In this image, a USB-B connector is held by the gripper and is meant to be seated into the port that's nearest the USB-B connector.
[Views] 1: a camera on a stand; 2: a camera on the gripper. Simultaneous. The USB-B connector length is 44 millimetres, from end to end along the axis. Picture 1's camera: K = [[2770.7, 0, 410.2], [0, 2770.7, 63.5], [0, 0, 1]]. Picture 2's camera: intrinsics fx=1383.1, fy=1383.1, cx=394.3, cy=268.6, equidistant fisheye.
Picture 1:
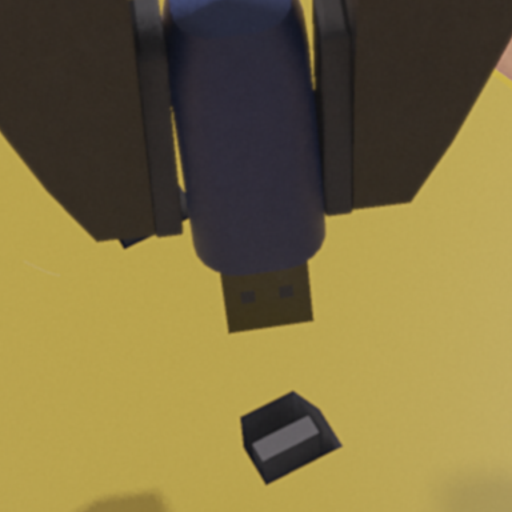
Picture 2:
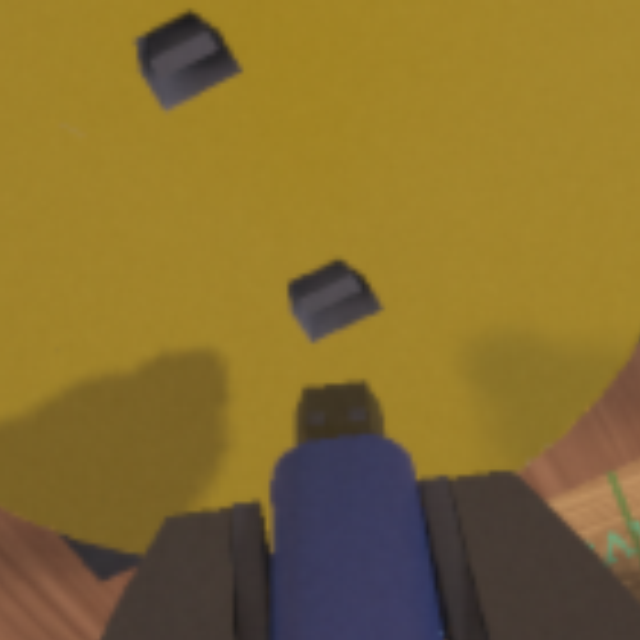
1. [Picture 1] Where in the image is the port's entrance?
(285, 434)
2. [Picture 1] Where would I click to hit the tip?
(266, 297)
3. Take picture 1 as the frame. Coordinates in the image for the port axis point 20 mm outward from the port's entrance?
(278, 336)
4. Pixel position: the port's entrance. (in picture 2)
(330, 298)
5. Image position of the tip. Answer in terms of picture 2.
(338, 416)
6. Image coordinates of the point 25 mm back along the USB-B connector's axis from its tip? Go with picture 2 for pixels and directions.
(354, 593)
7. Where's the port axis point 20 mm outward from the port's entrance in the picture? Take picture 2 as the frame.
(345, 412)
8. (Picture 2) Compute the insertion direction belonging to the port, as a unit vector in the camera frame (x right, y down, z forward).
[-0.11, -0.51, 0.85]
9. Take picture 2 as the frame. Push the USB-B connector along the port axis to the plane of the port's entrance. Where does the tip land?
(321, 281)
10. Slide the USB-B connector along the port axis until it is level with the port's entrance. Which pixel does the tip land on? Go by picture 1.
(275, 414)
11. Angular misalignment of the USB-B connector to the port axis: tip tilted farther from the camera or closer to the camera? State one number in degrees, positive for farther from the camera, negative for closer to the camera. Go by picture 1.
-5
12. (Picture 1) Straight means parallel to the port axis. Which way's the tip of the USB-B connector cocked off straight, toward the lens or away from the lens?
Toward
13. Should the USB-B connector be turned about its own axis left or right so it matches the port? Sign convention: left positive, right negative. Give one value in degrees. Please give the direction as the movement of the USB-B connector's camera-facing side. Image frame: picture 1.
-21
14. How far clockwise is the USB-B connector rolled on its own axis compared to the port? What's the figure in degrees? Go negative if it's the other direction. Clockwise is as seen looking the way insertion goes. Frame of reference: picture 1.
21
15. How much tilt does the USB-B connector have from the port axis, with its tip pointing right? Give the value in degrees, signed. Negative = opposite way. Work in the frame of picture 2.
1
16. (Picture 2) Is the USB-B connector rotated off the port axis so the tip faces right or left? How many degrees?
right, 1°
